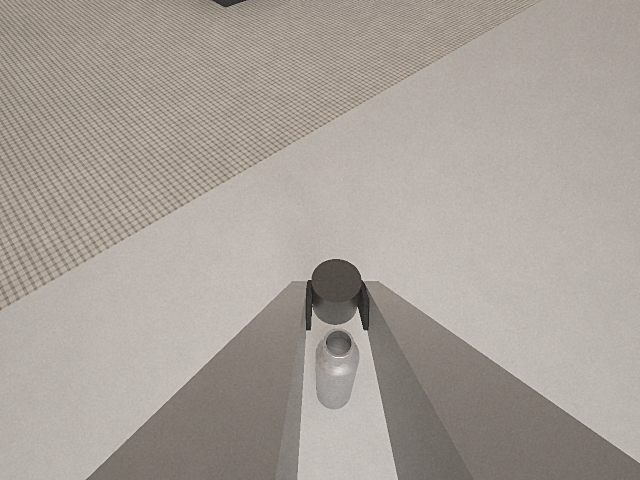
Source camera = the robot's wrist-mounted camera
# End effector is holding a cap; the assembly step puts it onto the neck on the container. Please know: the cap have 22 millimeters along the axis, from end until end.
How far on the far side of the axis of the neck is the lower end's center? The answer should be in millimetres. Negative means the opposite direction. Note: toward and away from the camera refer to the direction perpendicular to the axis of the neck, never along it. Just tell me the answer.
+2.1
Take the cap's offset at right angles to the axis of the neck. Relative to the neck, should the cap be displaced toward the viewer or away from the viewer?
Toward the viewer
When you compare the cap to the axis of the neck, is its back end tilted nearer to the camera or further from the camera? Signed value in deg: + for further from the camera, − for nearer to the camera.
0.0
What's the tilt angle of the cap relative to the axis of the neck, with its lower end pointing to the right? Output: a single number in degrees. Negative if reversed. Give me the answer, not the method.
0.0
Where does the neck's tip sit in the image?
(338, 342)
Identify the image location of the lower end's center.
(334, 303)
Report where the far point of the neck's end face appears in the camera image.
(339, 328)
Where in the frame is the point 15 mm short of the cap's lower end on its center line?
(335, 288)
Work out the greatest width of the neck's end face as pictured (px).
31
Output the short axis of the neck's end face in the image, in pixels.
30
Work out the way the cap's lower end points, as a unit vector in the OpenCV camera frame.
[0.00, 0.60, 0.80]
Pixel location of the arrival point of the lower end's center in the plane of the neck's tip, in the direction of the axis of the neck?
(332, 338)
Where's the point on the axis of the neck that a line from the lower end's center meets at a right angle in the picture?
(342, 308)
